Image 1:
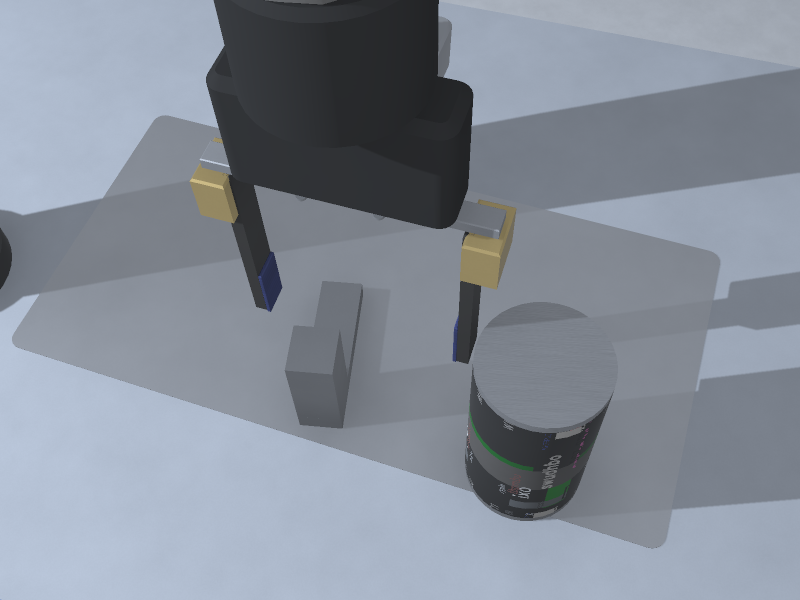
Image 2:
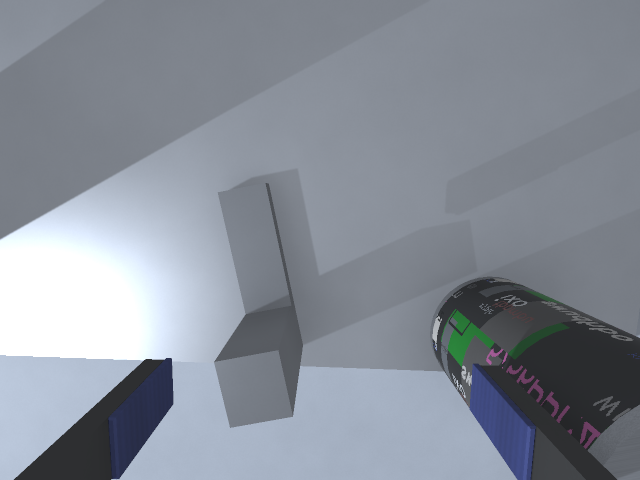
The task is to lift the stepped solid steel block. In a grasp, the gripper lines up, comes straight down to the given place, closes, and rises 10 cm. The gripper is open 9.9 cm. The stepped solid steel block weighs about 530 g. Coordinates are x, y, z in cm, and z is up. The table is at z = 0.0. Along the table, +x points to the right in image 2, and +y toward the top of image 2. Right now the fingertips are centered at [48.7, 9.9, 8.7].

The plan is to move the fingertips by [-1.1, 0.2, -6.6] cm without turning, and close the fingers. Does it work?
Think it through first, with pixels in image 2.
Open fingertips: [206, 311] and [398, 314]
Their height above the table: 2.1 cm
Way in: clear.
The fingers overlap it by 4.7 cm from their tips.
Width at the pads: 2.7 cm
Once gripped, the pads press on it about 10° from head-on.
Weight: about 530 g
Center of mass: [264, 318], 0.3 cm horizontally from the middle of where it's gripped
The pads can hold that.
Answer: Yes

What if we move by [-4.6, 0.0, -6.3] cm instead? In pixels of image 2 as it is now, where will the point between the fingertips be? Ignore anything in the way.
[231, 318]

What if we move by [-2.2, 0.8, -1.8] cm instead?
[264, 338]

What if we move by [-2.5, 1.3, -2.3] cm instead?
[258, 321]

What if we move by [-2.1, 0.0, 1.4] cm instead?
[249, 407]

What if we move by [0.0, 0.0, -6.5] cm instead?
[322, 317]

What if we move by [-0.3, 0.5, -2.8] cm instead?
[315, 336]
